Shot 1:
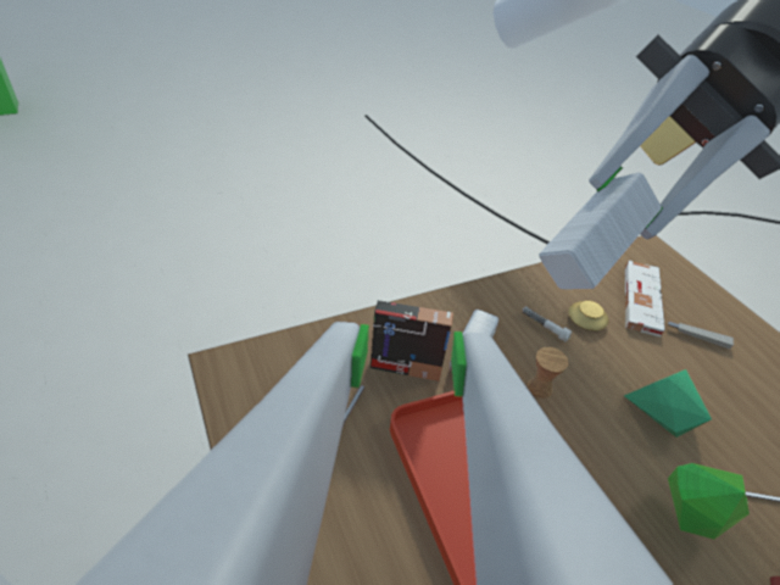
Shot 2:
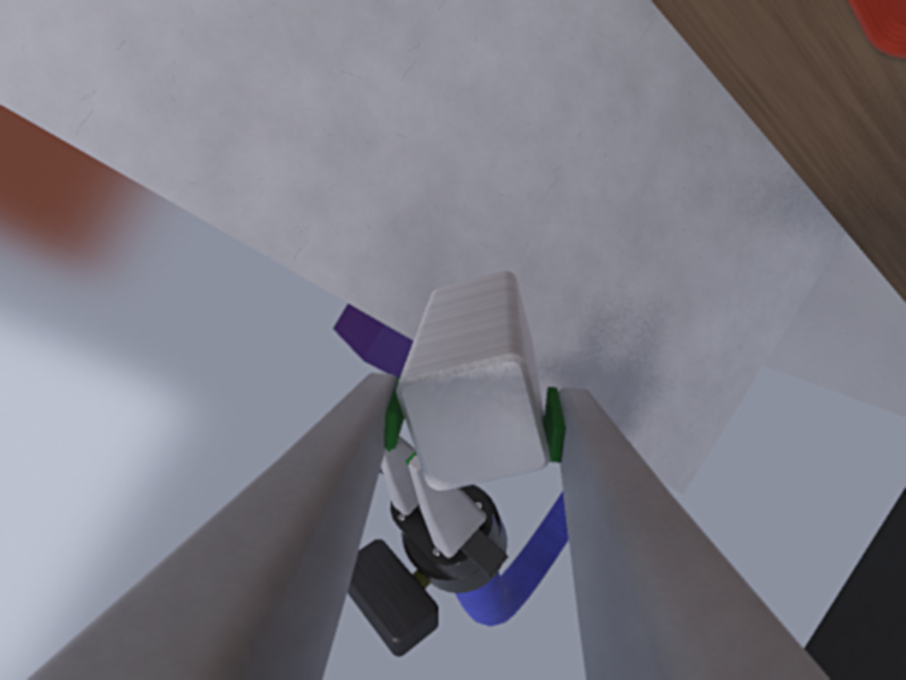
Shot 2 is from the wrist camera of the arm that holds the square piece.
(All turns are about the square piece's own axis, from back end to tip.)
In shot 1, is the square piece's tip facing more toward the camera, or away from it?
toward

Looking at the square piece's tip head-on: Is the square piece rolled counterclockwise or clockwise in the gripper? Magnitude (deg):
18.9° clockwise
